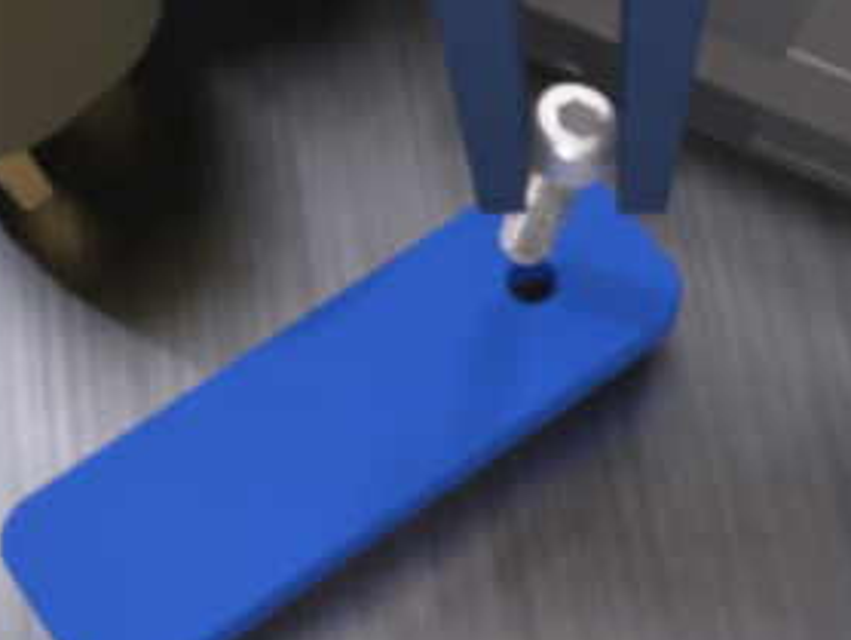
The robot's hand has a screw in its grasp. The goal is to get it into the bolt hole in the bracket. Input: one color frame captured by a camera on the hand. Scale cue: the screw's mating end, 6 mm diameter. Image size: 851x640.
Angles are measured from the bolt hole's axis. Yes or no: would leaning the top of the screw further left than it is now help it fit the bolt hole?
yes
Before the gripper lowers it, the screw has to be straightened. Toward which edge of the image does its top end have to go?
Left
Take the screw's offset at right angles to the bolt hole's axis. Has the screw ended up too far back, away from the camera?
Yes
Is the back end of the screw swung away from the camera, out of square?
Yes
